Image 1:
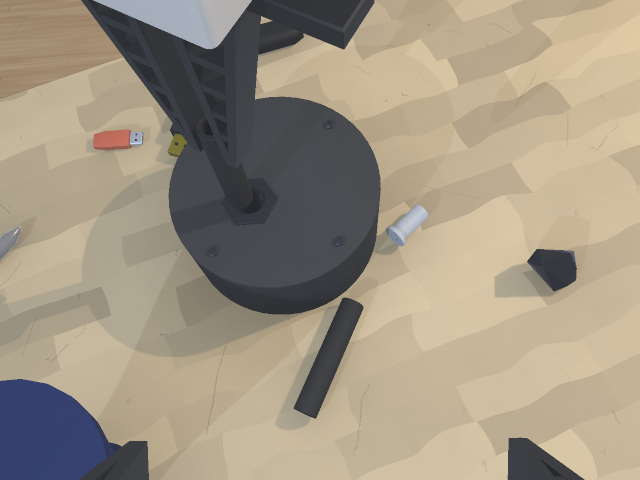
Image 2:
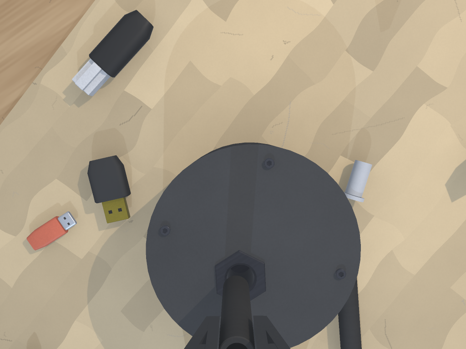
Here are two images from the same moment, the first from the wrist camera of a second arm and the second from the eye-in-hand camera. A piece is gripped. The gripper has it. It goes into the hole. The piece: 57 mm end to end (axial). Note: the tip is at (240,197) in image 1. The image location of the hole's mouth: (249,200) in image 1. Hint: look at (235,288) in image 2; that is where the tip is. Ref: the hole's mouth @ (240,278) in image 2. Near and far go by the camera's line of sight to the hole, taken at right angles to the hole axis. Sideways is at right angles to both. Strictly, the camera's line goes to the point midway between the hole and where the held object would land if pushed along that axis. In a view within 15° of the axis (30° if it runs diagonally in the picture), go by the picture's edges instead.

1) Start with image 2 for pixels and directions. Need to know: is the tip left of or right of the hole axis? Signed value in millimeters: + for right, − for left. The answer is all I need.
-2.2
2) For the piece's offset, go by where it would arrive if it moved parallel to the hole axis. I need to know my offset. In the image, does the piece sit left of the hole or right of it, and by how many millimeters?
Left of it, 2.2 mm
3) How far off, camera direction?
2.3 mm too far from the camera.
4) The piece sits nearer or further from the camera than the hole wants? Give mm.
Further, 2.3 mm.
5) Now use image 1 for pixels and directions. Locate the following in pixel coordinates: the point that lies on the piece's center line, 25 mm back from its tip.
(229,169)
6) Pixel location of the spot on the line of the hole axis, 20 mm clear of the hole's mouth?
(241,179)
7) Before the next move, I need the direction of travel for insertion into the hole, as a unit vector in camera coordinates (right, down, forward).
[0.05, 0.37, 0.93]
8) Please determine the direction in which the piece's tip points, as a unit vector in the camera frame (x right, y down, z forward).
[0.05, 0.37, 0.93]
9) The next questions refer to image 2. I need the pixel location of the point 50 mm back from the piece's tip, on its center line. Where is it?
(236,343)
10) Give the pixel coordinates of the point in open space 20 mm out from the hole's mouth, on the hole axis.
(241,295)
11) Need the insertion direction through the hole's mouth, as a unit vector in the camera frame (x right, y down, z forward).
[0.00, -0.09, 1.00]
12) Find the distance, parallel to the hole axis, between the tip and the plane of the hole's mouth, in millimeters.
5.4 mm
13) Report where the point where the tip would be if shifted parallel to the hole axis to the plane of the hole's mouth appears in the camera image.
(235,283)
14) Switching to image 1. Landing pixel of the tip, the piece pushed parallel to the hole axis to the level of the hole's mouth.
(242,202)
